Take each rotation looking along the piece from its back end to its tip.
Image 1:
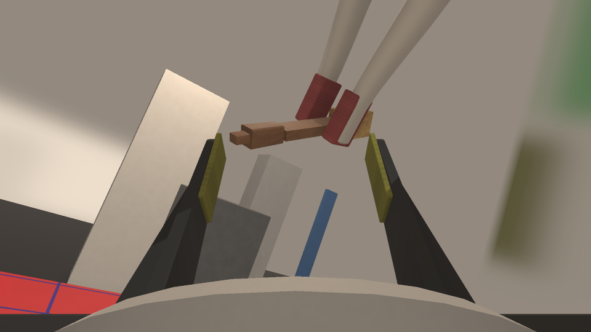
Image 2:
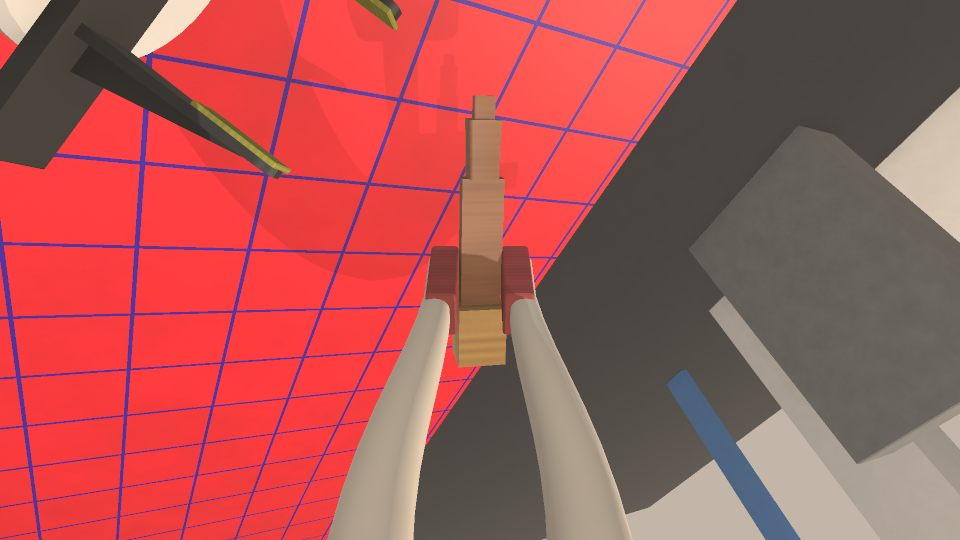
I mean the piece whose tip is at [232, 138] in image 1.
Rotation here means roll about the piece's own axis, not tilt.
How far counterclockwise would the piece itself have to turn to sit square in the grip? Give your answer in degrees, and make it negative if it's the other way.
11

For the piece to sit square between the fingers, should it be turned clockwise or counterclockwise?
Counterclockwise
